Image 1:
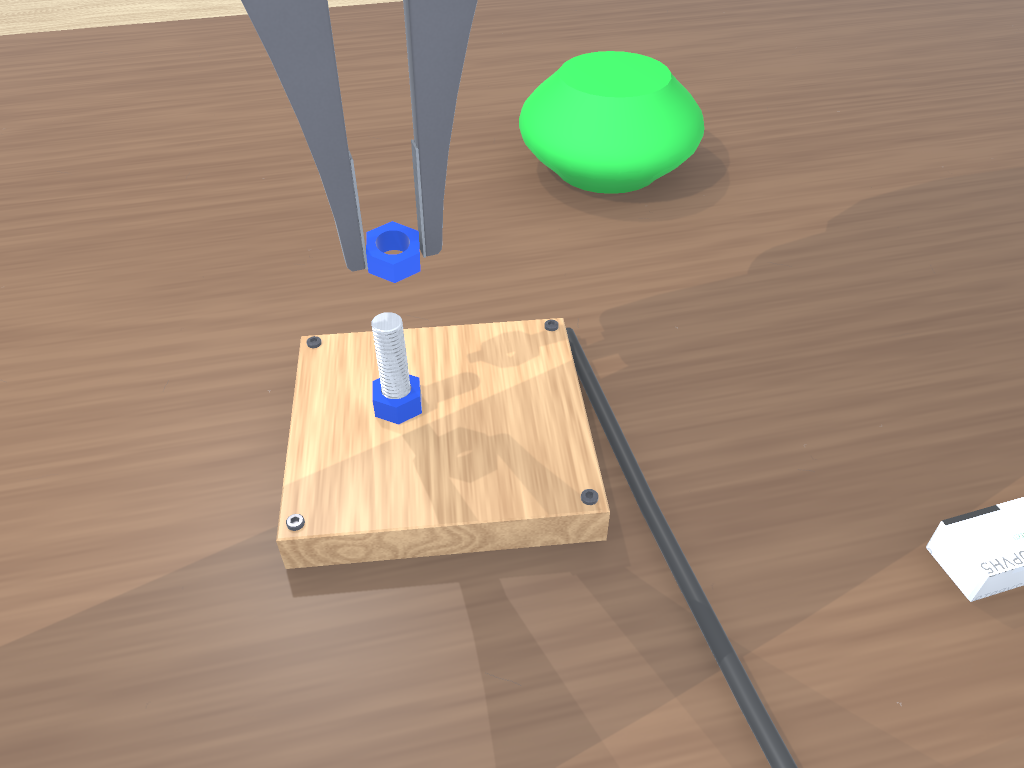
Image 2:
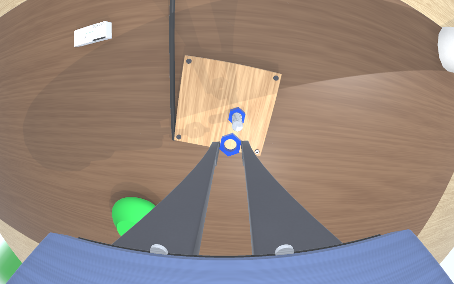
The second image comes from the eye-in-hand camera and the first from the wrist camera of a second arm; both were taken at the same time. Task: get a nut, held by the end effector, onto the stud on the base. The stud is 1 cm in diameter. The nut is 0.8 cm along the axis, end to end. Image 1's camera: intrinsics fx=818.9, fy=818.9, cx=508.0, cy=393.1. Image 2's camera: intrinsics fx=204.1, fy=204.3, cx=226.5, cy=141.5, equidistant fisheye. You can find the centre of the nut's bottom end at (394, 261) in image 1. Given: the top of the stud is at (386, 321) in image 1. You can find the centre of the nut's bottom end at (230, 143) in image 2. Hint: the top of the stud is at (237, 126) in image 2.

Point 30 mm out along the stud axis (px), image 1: (375, 240)
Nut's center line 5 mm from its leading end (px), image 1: (393, 250)
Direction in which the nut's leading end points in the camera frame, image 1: [-0.06, 0.57, 0.82]
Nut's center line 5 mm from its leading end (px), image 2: (230, 144)
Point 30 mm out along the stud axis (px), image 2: (238, 139)
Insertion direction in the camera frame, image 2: [0.03, -0.39, 0.92]
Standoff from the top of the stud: 1.46 cm
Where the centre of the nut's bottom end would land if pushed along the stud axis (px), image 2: (230, 136)
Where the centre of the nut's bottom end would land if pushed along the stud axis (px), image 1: (398, 299)

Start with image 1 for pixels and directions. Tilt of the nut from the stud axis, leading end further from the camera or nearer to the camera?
Further

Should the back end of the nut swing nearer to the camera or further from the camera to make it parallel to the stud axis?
Further

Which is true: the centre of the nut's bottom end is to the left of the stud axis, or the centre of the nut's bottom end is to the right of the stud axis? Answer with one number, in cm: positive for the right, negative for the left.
+0.48

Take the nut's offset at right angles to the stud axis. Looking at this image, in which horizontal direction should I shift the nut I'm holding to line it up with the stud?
To the left.

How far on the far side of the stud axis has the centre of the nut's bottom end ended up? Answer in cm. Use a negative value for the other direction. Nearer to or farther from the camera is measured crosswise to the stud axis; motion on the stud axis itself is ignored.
+1.07

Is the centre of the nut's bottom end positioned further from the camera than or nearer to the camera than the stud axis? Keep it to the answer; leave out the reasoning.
Further
